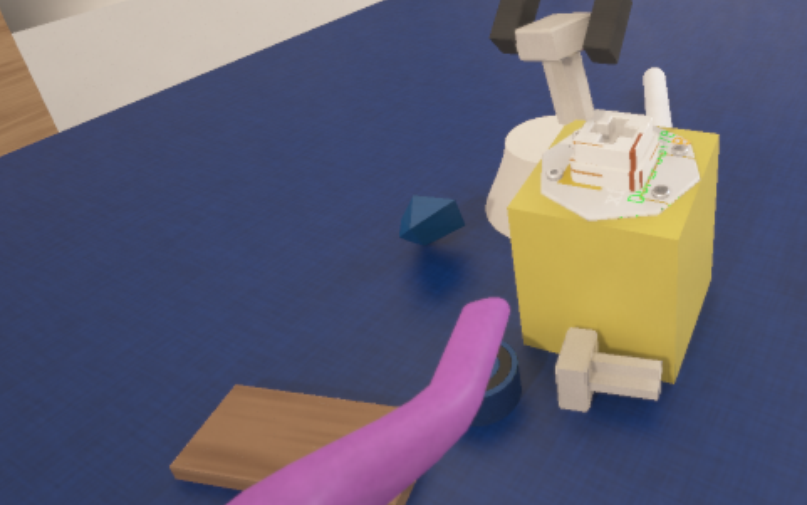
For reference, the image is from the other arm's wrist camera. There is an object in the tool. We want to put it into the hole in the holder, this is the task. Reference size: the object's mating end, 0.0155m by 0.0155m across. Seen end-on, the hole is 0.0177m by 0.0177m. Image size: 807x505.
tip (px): (576, 116)
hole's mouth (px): (613, 129)
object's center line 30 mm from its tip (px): (557, 42)
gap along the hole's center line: 3.1 mm
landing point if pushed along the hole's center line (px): (577, 123)
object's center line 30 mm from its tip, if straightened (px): (568, 47)
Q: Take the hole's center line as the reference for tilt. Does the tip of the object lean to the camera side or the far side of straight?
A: It leans to the camera side, by 14°.
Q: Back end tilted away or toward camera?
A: away
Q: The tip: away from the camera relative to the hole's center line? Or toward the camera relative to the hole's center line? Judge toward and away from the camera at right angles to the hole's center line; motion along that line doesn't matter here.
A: away
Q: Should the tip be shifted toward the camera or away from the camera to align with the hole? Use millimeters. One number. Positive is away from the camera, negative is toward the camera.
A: -6.5
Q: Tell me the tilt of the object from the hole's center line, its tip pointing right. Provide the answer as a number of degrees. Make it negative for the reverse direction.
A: 8
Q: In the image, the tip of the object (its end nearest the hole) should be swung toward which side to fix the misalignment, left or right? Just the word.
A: left
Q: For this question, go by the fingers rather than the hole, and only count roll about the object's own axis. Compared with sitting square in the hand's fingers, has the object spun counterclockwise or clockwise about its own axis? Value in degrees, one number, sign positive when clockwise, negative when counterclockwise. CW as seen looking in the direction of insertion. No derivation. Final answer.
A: 23
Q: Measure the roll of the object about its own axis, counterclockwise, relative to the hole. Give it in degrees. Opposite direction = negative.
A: -22
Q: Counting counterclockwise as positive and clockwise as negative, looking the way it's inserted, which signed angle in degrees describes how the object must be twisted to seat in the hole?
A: 22°
